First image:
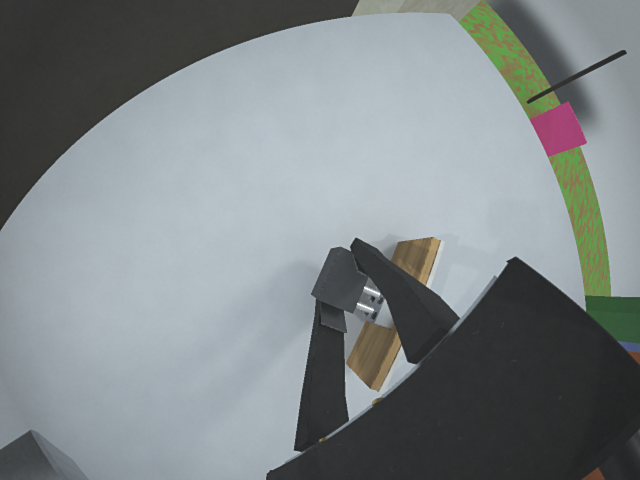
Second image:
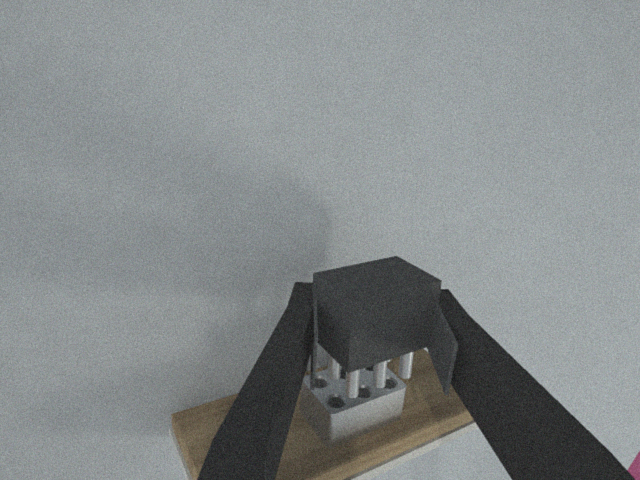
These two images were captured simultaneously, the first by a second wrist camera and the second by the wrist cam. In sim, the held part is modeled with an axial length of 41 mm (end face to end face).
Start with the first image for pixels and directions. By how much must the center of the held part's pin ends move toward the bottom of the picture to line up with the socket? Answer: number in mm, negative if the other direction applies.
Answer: 3.2
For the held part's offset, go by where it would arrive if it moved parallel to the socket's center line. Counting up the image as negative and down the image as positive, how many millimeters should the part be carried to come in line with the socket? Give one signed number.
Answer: +3.2 mm
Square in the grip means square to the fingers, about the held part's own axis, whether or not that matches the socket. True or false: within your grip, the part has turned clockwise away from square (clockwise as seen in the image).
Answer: False
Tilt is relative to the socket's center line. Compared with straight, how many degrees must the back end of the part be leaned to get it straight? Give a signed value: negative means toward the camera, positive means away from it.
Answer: -2.2°
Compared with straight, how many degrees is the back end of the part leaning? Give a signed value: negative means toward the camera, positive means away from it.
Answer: +2.2°
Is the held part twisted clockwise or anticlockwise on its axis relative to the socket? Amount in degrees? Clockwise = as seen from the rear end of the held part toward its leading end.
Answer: clockwise, 0.9°
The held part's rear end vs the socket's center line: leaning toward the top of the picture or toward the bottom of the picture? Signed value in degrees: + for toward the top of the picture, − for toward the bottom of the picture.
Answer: -1.1
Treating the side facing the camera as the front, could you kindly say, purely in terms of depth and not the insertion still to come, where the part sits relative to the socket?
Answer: In front of it
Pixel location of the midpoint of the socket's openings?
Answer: (376, 299)
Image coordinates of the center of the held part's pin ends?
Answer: (374, 293)
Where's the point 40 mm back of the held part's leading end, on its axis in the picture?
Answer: (325, 272)
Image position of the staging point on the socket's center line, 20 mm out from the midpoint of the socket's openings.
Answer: (354, 289)
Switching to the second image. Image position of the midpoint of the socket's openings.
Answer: (354, 382)
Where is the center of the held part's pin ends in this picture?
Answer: (369, 375)
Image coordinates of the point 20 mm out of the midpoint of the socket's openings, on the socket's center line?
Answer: (358, 338)
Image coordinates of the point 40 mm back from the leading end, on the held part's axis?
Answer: (376, 278)
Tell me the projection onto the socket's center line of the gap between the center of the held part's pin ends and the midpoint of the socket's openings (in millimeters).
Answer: 6.0 mm
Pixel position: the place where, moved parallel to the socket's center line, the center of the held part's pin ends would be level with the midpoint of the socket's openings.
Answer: (367, 388)
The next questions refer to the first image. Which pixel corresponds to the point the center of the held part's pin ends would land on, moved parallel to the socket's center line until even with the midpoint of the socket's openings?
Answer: (381, 296)
